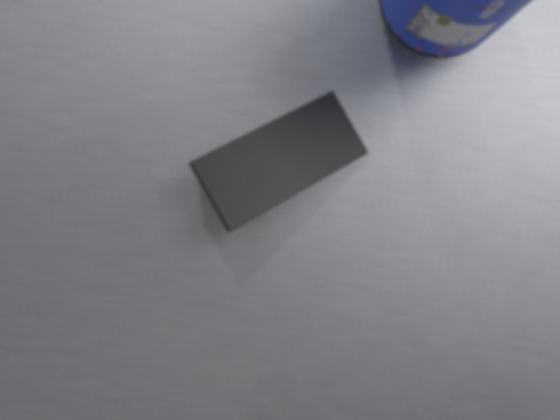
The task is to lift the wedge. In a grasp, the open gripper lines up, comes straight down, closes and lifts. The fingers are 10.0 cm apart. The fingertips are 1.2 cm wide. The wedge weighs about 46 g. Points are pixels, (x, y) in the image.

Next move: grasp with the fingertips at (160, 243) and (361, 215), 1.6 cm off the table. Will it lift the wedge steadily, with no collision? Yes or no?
No
